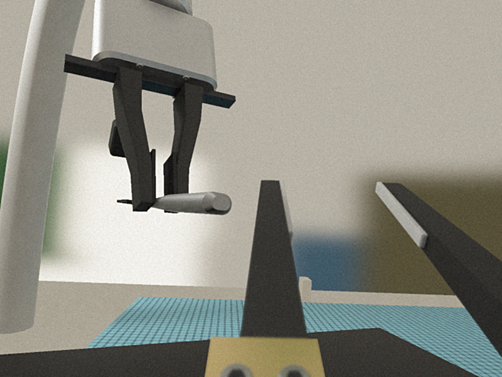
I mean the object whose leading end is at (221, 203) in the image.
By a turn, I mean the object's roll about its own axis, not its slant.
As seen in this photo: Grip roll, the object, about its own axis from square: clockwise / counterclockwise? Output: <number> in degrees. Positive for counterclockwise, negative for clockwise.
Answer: -5

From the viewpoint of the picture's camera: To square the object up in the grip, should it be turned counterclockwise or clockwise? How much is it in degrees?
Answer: Counterclockwise, 5°

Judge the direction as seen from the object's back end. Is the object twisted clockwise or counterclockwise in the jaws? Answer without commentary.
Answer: Counterclockwise
